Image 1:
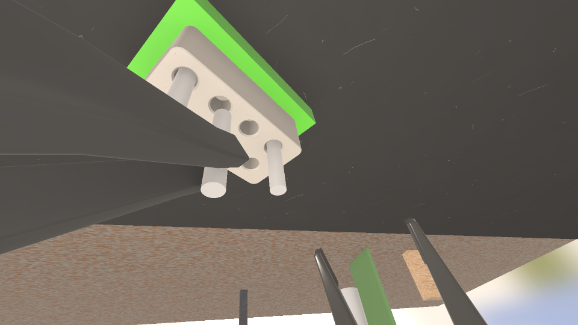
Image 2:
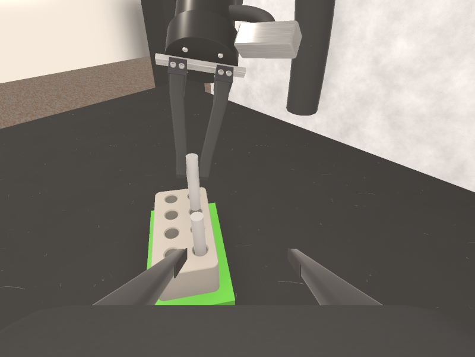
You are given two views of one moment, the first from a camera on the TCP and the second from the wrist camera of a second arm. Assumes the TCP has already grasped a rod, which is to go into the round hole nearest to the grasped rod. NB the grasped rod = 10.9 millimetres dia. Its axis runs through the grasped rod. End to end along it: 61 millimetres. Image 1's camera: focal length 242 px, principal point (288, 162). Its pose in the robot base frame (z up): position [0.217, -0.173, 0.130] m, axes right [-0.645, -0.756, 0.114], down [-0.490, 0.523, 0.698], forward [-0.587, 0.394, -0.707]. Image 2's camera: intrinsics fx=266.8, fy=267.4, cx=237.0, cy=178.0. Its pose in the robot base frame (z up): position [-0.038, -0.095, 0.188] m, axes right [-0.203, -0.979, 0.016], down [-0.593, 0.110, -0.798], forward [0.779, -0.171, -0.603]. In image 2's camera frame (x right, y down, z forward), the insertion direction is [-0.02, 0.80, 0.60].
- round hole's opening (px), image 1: (220, 106)
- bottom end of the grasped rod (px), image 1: (222, 116)
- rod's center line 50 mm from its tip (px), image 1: (215, 172)
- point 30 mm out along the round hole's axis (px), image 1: (215, 134)
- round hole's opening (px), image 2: (195, 211)
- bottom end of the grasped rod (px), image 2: (195, 207)
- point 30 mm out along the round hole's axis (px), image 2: (193, 189)
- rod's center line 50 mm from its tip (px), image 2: (192, 166)
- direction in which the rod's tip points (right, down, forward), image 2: [-0.04, 0.80, 0.59]
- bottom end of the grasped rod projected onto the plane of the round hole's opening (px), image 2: (196, 213)
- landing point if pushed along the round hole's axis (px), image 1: (223, 108)
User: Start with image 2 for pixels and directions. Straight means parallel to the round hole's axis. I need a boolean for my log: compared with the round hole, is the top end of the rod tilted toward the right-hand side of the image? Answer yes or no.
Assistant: yes
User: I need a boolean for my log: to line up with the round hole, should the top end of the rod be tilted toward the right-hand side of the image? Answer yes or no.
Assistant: no
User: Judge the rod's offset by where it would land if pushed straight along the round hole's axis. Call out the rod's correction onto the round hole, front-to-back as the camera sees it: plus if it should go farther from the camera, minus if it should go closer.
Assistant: +2.7 mm
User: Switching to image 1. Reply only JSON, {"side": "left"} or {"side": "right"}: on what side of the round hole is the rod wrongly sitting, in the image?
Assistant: {"side": "right"}
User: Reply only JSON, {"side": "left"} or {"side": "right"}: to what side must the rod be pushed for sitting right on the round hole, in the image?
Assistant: {"side": "left"}
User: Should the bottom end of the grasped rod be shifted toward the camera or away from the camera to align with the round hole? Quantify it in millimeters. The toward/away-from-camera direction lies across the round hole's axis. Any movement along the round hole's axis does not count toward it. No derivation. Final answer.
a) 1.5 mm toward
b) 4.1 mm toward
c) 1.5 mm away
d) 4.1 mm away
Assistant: a
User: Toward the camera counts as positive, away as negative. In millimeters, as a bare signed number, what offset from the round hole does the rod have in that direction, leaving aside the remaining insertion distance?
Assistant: -1.5
